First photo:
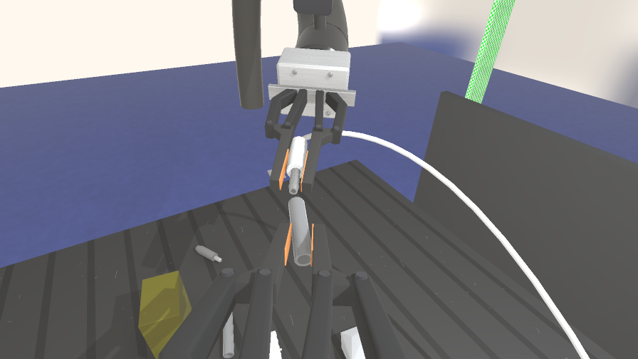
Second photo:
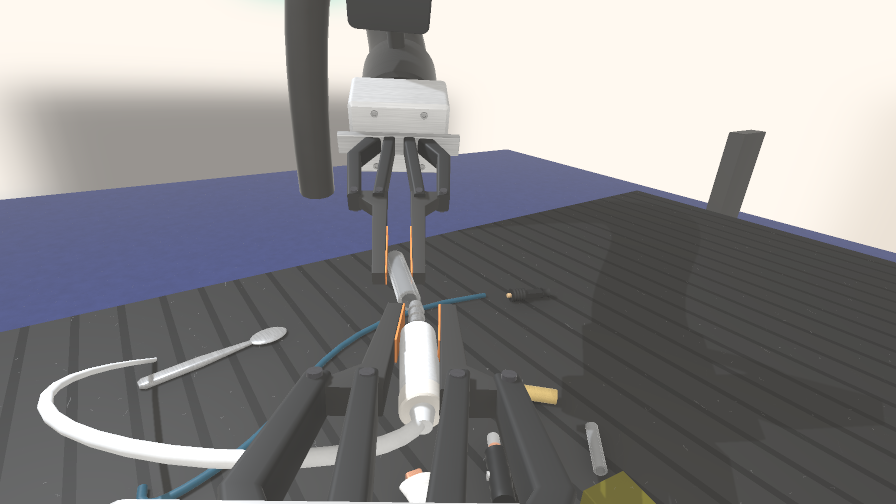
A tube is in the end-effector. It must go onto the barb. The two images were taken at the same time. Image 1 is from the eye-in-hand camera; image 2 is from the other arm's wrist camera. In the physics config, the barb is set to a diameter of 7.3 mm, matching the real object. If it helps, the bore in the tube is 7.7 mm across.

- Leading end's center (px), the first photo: (296, 202)
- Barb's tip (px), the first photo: (293, 191)
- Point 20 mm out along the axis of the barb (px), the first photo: (291, 210)
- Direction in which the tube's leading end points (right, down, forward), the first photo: [-0.15, -0.58, 0.80]
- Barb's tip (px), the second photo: (415, 305)
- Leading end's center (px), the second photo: (409, 300)
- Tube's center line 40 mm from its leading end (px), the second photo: (396, 265)
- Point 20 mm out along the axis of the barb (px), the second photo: (414, 285)
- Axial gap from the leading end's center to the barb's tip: 9 mm
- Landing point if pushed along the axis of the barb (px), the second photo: (409, 310)
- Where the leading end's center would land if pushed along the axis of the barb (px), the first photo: (297, 194)
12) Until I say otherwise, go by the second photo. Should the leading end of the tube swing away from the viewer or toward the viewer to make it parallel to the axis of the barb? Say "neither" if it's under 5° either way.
neither
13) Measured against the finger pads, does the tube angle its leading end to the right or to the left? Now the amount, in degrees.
Right, 9°
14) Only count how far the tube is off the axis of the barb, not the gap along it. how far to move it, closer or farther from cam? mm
closer, 2 mm
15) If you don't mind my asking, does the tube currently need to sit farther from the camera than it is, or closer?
closer
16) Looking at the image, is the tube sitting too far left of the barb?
Yes
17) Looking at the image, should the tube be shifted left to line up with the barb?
No
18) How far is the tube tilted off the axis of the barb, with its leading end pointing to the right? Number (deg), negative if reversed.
9
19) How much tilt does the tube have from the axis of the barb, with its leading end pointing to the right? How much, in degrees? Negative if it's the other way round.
9
